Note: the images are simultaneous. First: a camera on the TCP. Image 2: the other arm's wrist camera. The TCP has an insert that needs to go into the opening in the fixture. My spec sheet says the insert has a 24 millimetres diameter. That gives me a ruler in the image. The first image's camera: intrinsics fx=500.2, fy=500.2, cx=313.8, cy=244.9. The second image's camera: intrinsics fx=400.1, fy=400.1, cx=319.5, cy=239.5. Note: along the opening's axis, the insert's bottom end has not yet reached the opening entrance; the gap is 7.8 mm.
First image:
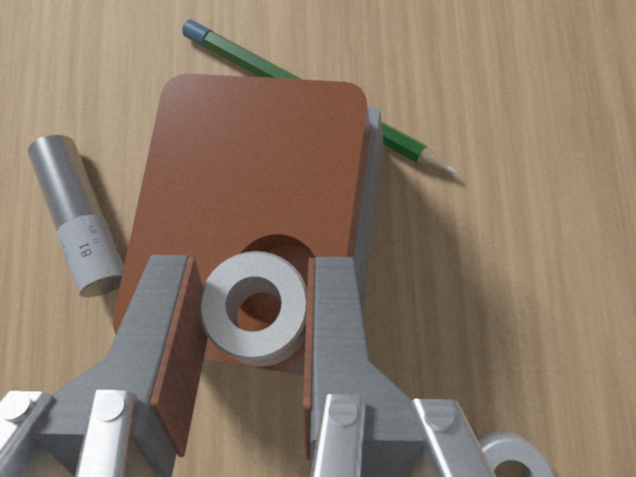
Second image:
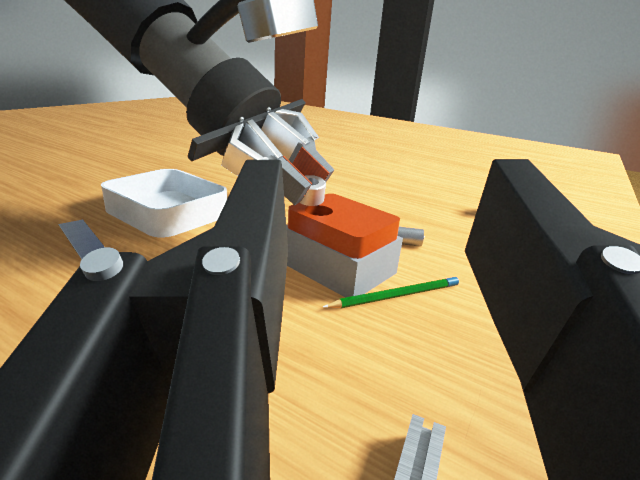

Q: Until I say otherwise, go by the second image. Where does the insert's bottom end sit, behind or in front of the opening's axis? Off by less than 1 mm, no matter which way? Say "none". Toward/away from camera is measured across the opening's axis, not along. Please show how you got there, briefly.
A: The second image: leading end at (310, 198), opening at (318, 210)
The first image: leading end at (262, 316), opening at (275, 278)
Let g be the gap along the axis, d the offset away from the second image's camera, and s the offset to the right in the second image
s ≈ -8.1 mm
In the second image it looks 9.6 mm out along the axis: 0.93 g + 0.37 d = 9.6
In the first image it looks 9.8 mm across the axis (down is positive): 0.87 d - 0.49 s = 9.8
Solving: g = 7.7 mm, d = 6.7 mm
Answer: Behind

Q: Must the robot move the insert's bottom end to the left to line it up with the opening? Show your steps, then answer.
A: Leading end at (310, 198), opening at (318, 210)
Gap along the axis ≈ 7.8 mm
Pushed straight in, it lands at (309, 206)
Its miss has a component of 9.3 px to the left
Scale that way ≈ 1.15 px/mm
Offset = 9.3 / 1.15 = 8.1 mm
Answer: No

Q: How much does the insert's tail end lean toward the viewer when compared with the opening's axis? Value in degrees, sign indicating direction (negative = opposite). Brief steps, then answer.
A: If it were straight, the insert would be seen about 70° from end-on
It's seen about 59° from end-on
Its tail end leans 70 - 59 = 11° toward the viewer, so its leading end points away from the viewer
Answer: 11
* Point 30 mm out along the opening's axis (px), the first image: (240, 260)
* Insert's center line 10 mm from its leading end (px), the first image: (257, 309)
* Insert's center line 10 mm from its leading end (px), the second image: (311, 188)
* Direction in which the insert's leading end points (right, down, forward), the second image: [-0.08, 0.80, 0.60]
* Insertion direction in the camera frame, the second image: [-0.07, 0.90, 0.44]
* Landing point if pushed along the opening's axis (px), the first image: (270, 318)

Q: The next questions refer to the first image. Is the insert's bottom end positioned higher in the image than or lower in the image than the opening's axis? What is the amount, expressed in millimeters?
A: Lower, 10.2 mm
